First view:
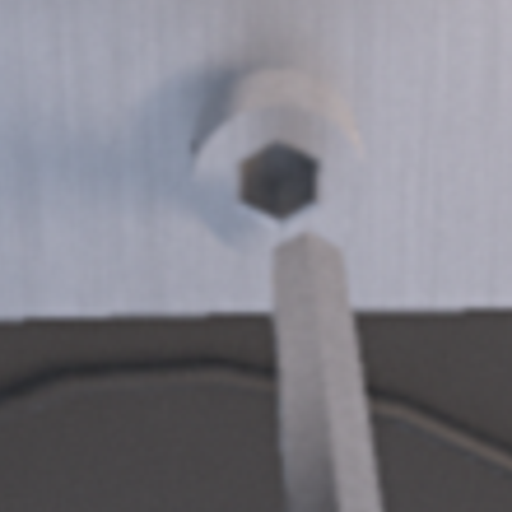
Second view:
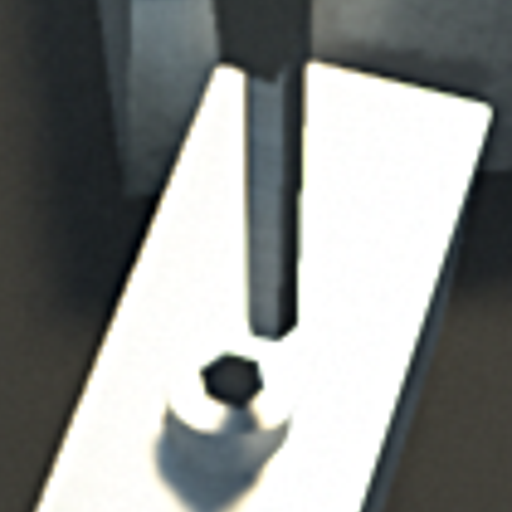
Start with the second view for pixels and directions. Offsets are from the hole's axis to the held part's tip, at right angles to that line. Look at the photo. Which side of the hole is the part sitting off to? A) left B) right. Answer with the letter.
B

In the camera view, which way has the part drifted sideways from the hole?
To the right

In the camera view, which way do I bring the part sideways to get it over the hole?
To the left

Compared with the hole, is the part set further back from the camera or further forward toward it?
Further back

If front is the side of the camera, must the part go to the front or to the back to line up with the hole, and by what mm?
To the front, 0.9 mm.

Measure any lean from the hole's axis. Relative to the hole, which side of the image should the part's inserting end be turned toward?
Left
